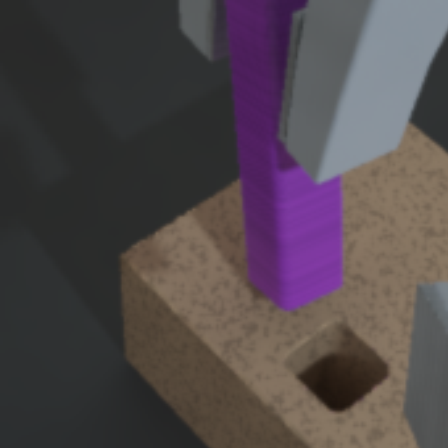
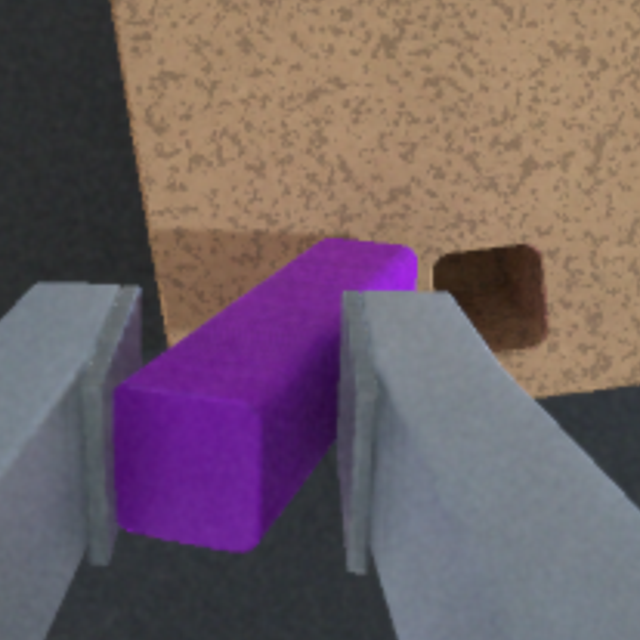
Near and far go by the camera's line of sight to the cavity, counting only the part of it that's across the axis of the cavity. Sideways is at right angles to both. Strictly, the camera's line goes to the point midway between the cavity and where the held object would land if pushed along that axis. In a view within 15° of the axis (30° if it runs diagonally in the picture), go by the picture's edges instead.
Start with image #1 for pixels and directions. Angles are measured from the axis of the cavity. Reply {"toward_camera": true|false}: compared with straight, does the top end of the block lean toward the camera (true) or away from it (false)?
{"toward_camera": false}
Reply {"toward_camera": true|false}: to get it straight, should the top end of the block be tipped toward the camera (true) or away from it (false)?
{"toward_camera": true}
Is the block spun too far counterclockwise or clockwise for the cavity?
Clockwise
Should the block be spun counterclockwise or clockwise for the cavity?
Counterclockwise
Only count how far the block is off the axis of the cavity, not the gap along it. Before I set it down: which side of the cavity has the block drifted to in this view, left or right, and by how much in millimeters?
Left, 11.4 millimeters
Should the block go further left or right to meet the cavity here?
right
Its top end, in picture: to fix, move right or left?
right
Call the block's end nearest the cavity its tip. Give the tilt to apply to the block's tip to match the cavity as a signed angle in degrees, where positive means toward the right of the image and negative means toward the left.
-11°
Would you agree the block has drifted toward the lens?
No
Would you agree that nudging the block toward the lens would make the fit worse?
No
